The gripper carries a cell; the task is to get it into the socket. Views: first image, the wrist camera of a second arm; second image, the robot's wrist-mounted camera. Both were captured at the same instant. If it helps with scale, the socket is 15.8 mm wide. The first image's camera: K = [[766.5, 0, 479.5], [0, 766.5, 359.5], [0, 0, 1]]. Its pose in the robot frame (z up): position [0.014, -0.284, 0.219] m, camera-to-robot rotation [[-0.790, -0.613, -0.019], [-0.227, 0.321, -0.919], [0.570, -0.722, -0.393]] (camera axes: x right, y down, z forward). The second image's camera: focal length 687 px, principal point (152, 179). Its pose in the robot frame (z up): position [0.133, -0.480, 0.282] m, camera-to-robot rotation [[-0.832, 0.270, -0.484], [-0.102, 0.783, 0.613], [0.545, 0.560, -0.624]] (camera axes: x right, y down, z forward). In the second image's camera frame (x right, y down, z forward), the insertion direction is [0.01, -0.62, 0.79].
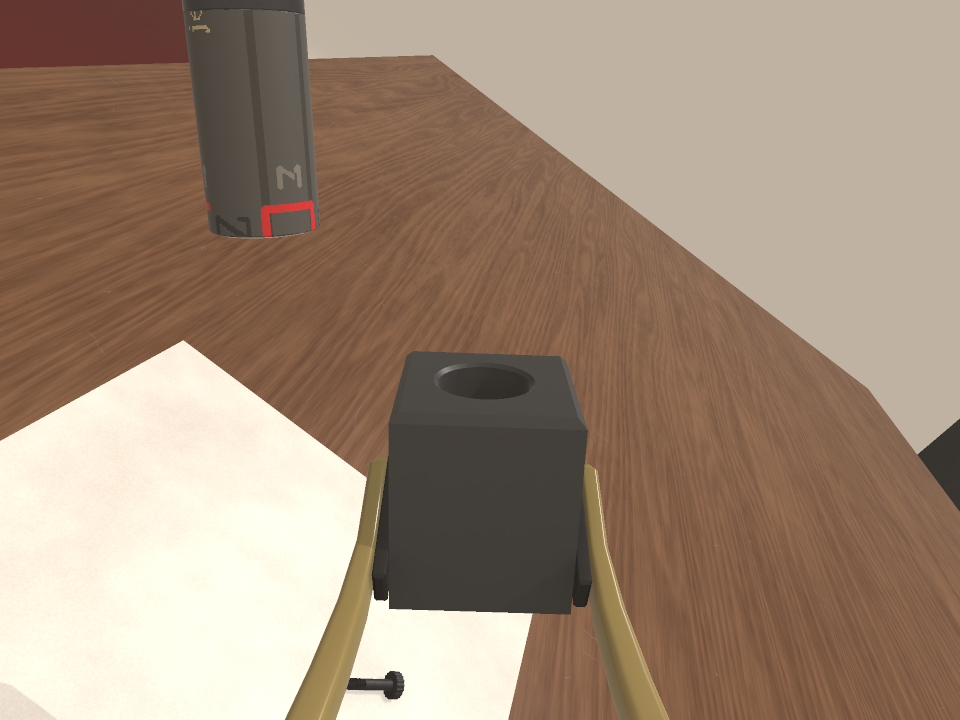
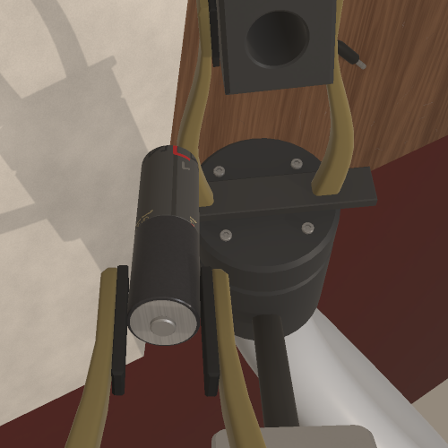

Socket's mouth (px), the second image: (276, 40)
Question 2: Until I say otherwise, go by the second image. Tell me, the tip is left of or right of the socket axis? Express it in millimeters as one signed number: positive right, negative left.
-31
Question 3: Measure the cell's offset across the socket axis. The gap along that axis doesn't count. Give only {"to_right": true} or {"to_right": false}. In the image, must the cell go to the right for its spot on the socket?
{"to_right": true}
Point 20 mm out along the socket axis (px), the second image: (288, 78)
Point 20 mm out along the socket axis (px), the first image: (489, 262)
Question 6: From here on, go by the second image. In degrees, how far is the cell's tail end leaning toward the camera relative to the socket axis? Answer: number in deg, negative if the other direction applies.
1
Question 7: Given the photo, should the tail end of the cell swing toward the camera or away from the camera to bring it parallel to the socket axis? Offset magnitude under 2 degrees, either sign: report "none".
none
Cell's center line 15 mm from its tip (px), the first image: (254, 111)
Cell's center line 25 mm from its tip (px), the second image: (167, 235)
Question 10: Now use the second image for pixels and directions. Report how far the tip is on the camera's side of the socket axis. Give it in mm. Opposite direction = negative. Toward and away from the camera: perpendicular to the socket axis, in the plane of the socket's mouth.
-16
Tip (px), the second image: (170, 167)
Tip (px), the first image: (265, 229)
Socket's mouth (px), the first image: (484, 379)
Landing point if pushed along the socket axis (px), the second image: (168, 109)
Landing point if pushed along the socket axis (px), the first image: (276, 416)
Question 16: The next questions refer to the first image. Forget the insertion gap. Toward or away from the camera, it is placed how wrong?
Too much toward the camera
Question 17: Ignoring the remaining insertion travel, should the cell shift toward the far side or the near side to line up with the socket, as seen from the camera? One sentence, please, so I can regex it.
It should shift toward the far side.
